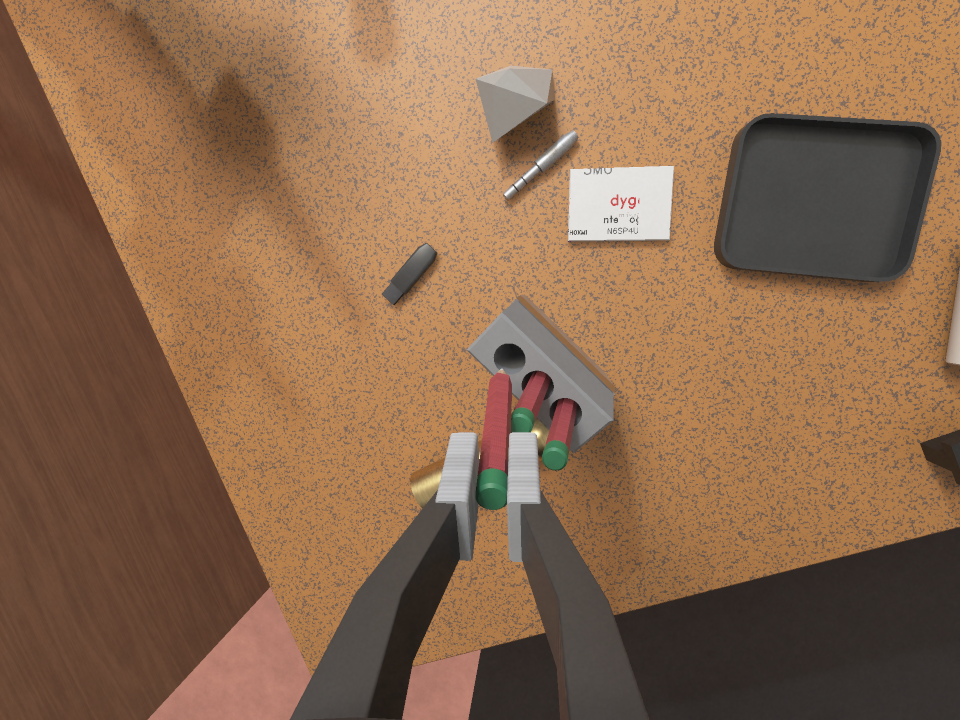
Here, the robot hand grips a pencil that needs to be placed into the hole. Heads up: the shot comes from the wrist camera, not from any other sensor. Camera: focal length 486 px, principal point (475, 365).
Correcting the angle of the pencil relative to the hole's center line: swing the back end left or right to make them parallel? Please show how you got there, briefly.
Leading end at (501, 369)
50 mm back along its center line: (497, 426)
If it were straight, that would be at (474, 406)
The difference has a component of 22.6 px right
At about 2.58 px/mm, that's 22.6 / 2.58 = 8.8 mm
Its back end leans asin(8.8 / 50) = 10° that way, so its leading end points left
=> Left
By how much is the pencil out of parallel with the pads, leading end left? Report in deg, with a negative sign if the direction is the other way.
0
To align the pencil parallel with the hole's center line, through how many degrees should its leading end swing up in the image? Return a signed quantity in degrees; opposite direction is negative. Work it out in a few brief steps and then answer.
Leading end at (501, 369)
50 mm back along its center line: (497, 426)
If it were straight, that would be at (474, 406)
The difference has a component of 18.2 px down in the image
At about 2.45 px/mm, that's 18.2 / 2.45 = 7.4 mm
Its back end leans asin(7.4 / 50) = 9° that way, so its leading end points up in the image
=> -9
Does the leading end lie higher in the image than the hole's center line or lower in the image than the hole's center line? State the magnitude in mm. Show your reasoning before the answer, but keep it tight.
Leading end at (501, 369), hole at (509, 359)
Gap along the axis ≈ 17.8 mm
Pushed straight in, it lands at (509, 359)
Its miss has a component of 0.7 px down in the image
Scale that way ≈ 1.9 px/mm
Offset = 0.7 / 1.9 = 0.4 mm
=> Lower, 0.4 mm
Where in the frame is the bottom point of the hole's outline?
(509, 374)
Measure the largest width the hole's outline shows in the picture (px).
32 px
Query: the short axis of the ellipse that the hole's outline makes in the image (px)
30 px
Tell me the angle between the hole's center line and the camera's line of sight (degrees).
19°
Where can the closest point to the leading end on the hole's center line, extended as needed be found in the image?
(502, 368)
